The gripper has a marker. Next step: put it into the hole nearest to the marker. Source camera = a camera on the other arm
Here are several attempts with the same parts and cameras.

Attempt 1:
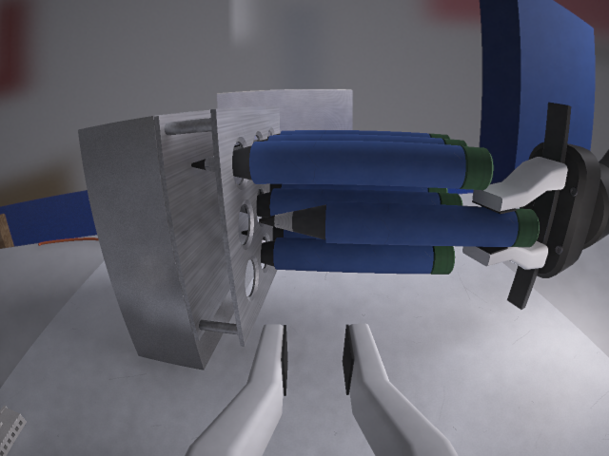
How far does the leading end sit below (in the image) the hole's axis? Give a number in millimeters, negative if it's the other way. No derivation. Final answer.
-1.9

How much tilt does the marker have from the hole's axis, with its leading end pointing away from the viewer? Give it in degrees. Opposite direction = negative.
0.0

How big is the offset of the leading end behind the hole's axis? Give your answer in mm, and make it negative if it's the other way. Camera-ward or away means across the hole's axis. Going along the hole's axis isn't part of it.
-0.4

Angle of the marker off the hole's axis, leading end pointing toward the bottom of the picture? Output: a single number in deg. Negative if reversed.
0.0
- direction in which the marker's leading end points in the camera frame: [-0.99, -0.03, 0.13]

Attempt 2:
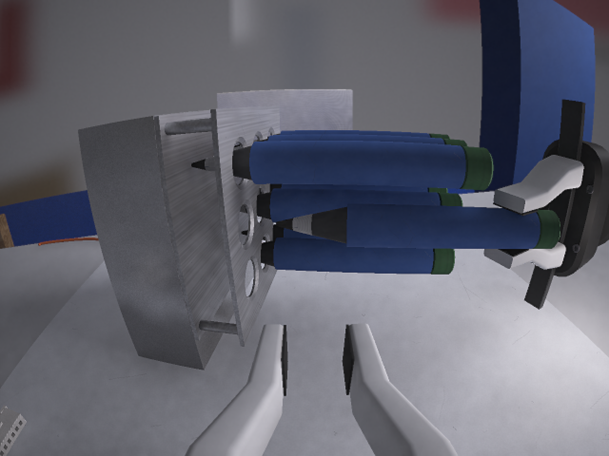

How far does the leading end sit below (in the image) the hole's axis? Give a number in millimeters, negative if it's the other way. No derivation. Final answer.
-0.6

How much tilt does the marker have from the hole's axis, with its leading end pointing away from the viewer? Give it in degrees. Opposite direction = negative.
0.9

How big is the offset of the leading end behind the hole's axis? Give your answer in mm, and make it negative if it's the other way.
-4.2

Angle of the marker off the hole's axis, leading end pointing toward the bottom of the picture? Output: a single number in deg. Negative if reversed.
0.4
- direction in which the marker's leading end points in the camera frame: [-0.99, -0.02, 0.15]
